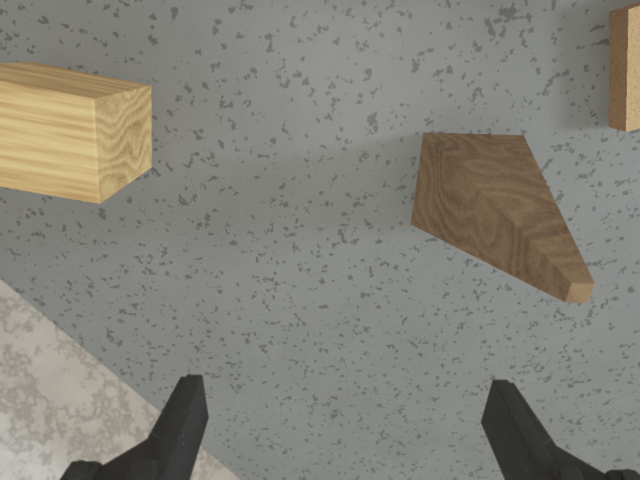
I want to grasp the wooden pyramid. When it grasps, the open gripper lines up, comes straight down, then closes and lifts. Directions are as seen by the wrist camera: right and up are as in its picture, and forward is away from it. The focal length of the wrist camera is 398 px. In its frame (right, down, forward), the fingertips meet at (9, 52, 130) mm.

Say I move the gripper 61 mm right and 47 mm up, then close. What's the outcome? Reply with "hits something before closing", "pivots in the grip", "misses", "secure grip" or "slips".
secure grip

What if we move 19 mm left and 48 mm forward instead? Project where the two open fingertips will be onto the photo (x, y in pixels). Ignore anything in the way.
(194, 354) and (398, 357)

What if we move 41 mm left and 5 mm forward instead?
(87, 390) and (357, 395)

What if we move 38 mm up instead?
(206, 279) and (485, 284)

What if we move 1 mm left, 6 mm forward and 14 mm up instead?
(209, 349) and (476, 354)
